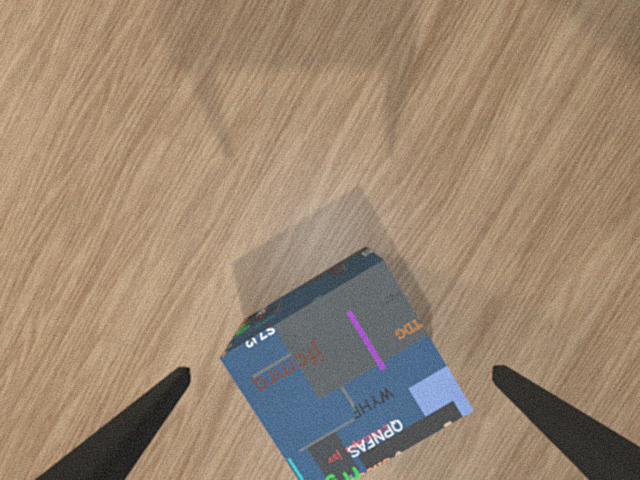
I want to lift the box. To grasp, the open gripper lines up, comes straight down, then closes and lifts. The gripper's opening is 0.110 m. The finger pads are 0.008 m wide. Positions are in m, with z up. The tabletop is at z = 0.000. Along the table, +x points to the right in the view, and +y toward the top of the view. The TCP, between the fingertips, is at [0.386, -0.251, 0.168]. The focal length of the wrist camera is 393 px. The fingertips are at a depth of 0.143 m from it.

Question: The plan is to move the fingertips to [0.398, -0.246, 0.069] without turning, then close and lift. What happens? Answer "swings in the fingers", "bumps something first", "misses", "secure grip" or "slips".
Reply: slips

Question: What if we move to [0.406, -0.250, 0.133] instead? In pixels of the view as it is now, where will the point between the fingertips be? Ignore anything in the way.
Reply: [381, 339]

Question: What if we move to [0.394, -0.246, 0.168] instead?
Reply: [364, 361]
